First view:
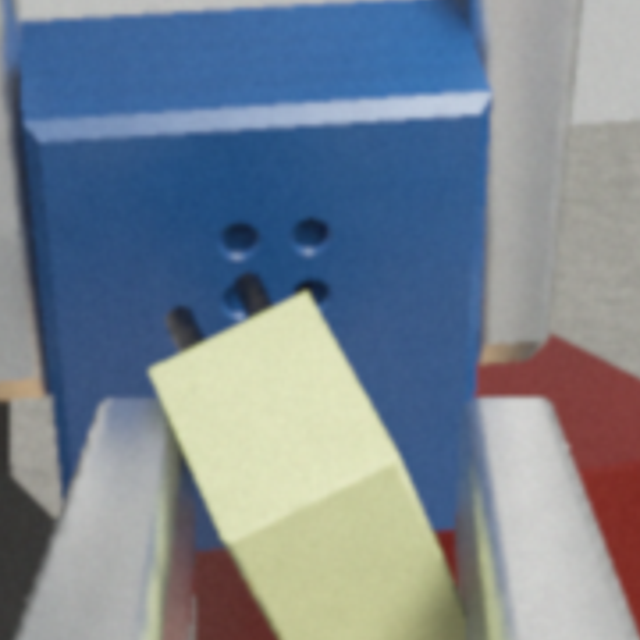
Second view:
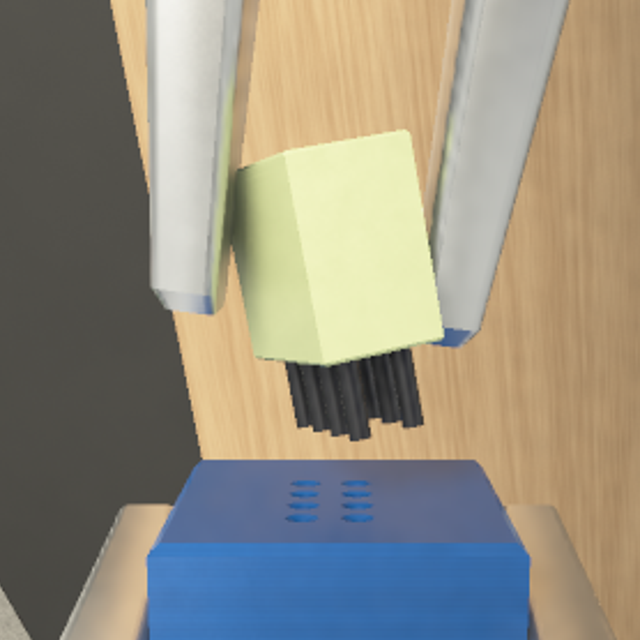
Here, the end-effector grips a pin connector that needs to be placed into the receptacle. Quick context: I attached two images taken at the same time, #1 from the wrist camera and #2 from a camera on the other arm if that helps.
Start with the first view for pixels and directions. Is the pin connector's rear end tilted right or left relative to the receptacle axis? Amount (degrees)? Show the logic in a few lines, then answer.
Leading end at (252, 379)
20 mm back along its center line: (343, 562)
If it were straight, that would be at (285, 567)
The difference has a component of 58.0 px right
At about 15.98 px/mm, that's 58.0 / 15.98 = 3.6 mm
Its rear end leans asin(3.6 / 20) = 10° that way, so its leading end points left
Answer: right, 10°
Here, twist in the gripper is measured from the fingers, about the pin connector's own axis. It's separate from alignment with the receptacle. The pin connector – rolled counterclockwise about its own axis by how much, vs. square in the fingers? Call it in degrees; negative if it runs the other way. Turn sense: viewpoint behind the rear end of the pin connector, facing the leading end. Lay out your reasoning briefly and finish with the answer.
Across its leading end, its midline runs from (208, 401) to (296, 358)
Square in the fingers, that would run from (204, 389) to (298, 370)
So it's rolled about 20° counterclockwise
Answer: +20
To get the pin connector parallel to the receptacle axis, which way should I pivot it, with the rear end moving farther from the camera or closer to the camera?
closer
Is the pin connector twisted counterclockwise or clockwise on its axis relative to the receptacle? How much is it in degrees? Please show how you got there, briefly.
Across its leading end, its midline runs from (208, 401) to (296, 358)
Matched to the receptacle, that would run from (204, 388) to (298, 370)
So it's rolled about 20° counterclockwise
Answer: counterclockwise, 20°
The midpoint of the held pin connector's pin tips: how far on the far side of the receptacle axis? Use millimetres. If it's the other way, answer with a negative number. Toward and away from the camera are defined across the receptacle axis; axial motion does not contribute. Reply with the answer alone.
-1.2
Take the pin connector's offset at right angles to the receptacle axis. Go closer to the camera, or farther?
Farther.
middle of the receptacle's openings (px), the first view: (276, 328)
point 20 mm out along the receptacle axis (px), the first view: (310, 501)
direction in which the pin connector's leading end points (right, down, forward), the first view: [-0.31, -0.62, 0.72]
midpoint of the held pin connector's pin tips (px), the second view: (357, 425)
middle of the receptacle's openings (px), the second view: (330, 499)
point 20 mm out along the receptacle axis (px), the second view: (330, 286)
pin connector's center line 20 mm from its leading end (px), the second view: (317, 208)
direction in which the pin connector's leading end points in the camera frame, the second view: [0.19, 0.95, 0.24]
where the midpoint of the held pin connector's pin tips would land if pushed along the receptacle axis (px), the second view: (357, 501)
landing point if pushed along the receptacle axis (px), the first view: (241, 321)
